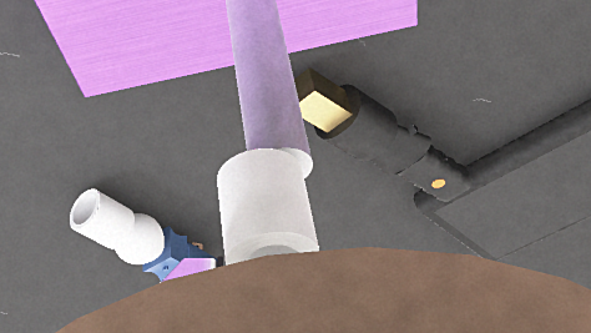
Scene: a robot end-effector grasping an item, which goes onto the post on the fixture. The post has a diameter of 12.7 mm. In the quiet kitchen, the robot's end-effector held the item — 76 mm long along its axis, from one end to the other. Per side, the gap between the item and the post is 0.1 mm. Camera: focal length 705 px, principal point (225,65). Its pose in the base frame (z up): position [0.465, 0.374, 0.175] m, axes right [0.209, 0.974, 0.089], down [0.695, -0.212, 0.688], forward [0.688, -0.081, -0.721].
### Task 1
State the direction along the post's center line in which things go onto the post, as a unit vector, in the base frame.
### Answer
[0.00, 0.00, -1.00]
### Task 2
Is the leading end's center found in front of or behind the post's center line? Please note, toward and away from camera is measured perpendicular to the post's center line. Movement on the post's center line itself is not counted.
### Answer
behind
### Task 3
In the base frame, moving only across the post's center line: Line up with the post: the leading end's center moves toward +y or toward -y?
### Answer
+y
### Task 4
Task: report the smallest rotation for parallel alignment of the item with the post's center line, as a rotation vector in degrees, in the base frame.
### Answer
[0, 0, 0]
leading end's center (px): (259,174)
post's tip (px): (281,168)
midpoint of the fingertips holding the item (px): (278,283)
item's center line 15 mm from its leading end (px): (269,239)
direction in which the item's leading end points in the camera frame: [-0.09, -0.69, 0.72]
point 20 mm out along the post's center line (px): (297,256)
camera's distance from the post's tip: 14.3 cm
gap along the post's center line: 0.2 mm
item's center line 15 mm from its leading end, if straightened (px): (269,239)
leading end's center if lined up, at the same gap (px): (281,168)
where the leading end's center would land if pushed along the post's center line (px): (259,174)
